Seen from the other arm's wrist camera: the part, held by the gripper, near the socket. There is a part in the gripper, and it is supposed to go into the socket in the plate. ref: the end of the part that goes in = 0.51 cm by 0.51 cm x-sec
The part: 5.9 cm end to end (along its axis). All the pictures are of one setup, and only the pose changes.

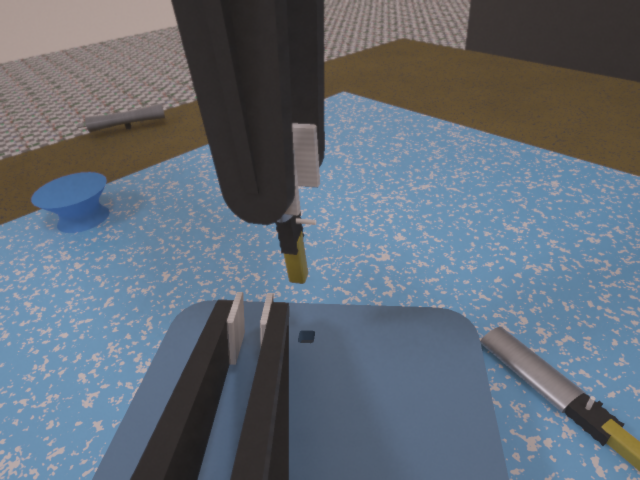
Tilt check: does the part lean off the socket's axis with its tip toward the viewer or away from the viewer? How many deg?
5° away

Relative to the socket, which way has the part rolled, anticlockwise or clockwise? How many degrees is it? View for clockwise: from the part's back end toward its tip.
7° clockwise

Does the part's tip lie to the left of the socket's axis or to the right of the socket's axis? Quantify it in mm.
0 mm
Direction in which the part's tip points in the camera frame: [0.09, 0.73, 0.67]

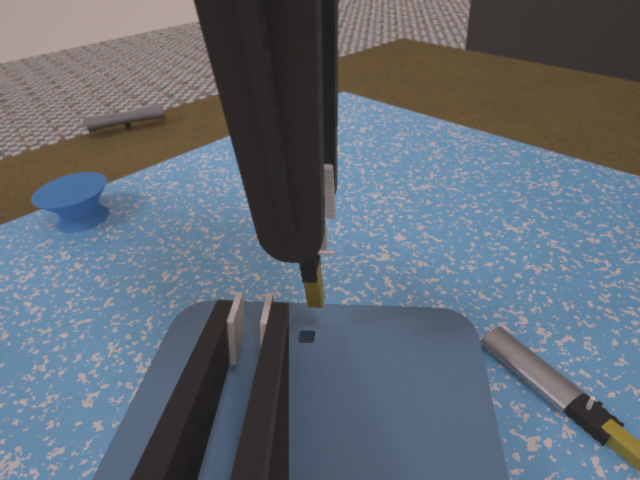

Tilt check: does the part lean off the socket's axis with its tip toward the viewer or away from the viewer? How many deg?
6° away

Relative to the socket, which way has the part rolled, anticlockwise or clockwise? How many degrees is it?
3° clockwise

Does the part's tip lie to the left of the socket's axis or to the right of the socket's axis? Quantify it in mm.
4 mm right
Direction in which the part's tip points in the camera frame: [0.09, 0.73, 0.68]

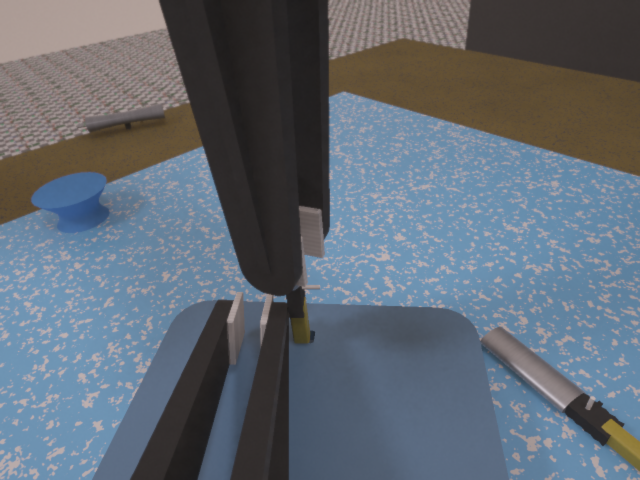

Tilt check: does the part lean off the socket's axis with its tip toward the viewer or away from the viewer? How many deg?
0°

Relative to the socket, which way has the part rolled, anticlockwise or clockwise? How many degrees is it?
4° anticlockwise

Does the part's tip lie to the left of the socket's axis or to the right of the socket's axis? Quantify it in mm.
1 mm left
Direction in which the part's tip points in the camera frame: [0.07, 0.80, 0.60]

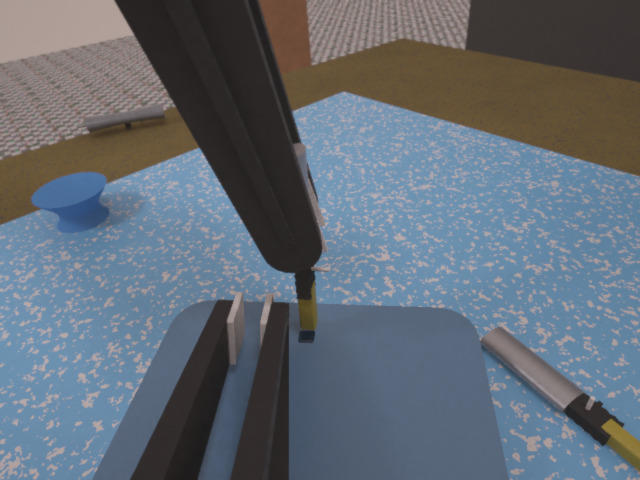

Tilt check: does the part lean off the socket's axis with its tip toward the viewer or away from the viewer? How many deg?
5° toward

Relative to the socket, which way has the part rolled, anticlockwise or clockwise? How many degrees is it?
3° clockwise

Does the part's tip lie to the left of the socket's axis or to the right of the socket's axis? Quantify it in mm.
1 mm right
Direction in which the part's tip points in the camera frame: [0.05, 0.85, 0.52]

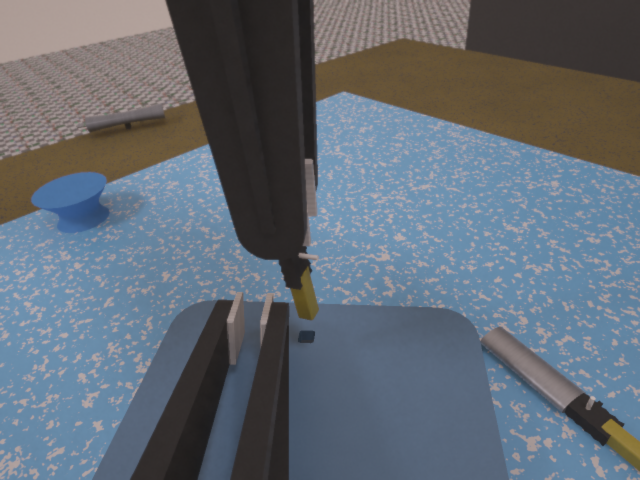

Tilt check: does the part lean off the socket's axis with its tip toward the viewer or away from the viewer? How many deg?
2° toward

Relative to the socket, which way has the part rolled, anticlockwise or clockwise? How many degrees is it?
17° clockwise

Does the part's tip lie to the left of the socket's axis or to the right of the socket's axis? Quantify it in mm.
2 mm right
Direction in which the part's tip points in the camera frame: [0.18, 0.80, 0.57]

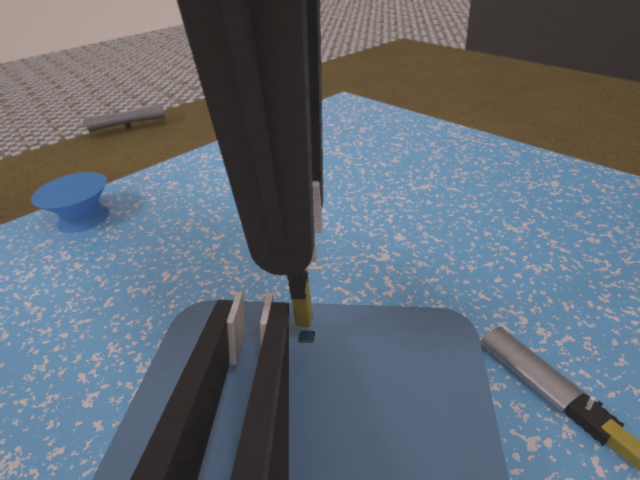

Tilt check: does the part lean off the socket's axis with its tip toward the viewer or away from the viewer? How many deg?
0°

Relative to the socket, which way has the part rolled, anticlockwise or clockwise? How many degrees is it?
0°

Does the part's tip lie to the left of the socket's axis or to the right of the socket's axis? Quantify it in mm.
0 mm
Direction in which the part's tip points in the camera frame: [0.07, 0.80, 0.60]

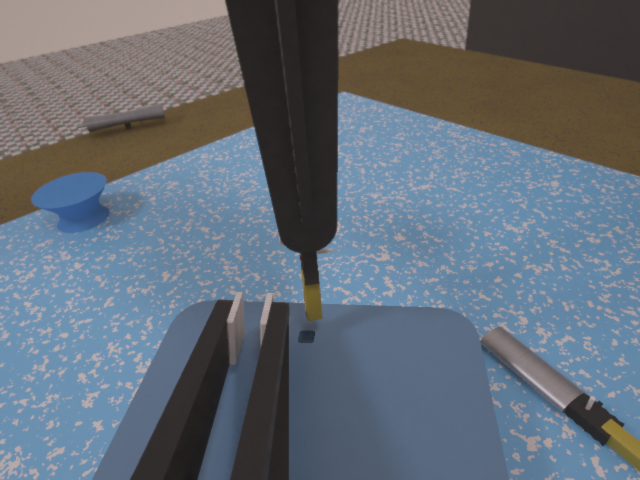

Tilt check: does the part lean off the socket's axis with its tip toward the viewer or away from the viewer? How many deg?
14° toward

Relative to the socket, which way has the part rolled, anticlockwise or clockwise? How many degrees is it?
18° anticlockwise

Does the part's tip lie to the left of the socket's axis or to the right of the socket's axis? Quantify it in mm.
3 mm right
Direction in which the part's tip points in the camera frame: [0.08, 0.92, 0.38]

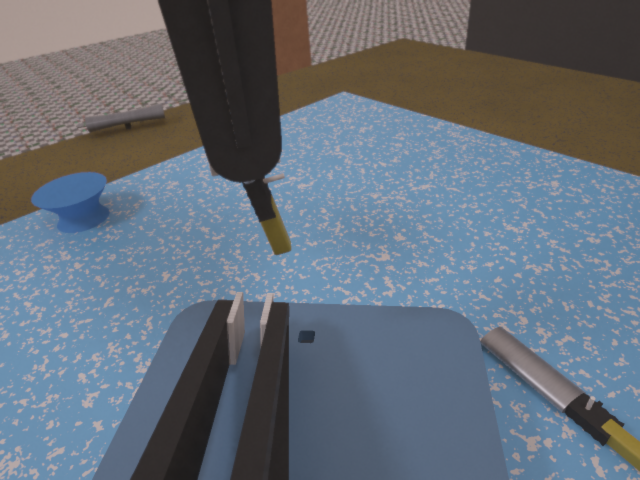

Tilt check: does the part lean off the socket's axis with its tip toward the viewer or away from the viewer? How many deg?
3° away

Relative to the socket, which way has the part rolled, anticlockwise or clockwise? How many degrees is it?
13° anticlockwise

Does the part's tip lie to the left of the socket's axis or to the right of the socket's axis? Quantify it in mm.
3 mm left
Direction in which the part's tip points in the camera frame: [0.25, 0.73, 0.64]
